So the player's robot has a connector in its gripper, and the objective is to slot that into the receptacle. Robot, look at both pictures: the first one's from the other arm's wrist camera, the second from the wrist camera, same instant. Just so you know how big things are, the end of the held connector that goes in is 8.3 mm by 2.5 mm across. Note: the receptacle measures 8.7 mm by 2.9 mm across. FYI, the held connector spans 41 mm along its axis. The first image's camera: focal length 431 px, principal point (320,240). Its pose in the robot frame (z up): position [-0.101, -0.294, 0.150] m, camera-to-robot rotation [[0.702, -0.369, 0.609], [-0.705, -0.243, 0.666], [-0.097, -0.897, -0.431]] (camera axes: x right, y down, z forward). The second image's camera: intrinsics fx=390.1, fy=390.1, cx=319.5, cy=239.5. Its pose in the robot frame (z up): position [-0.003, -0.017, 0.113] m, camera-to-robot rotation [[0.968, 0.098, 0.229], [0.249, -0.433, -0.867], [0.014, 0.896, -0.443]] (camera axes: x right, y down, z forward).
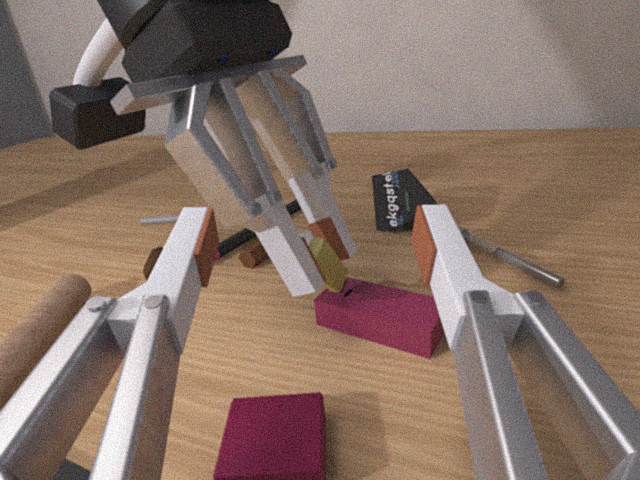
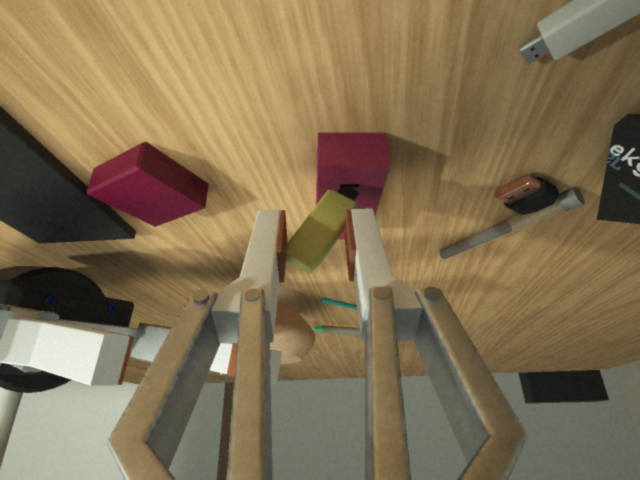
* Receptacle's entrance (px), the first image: (348,293)
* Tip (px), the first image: (343,286)
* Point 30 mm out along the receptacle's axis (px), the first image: (344,245)
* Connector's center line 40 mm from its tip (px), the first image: (314,249)
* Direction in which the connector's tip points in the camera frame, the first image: [0.39, 0.53, 0.75]
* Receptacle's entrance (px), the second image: (349,185)
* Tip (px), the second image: (351,189)
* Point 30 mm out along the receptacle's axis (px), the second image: (353,248)
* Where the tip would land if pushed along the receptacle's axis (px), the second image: (350,181)
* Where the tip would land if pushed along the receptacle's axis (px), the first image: (343,291)

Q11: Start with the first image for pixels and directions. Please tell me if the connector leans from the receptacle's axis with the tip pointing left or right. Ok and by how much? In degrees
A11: Right, 18 degrees

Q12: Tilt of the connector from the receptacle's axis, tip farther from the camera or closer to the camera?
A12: Farther

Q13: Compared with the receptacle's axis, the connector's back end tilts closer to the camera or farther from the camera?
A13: Closer

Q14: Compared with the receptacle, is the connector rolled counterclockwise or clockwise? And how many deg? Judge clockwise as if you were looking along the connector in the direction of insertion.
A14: Counterclockwise, 1 degree

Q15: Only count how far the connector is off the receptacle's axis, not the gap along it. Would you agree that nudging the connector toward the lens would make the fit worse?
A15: No

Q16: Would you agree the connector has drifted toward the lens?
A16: No

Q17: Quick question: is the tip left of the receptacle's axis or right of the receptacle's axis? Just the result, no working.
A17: Left

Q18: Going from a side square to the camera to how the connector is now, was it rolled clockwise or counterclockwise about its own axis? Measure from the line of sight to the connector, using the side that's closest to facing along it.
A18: Counterclockwise
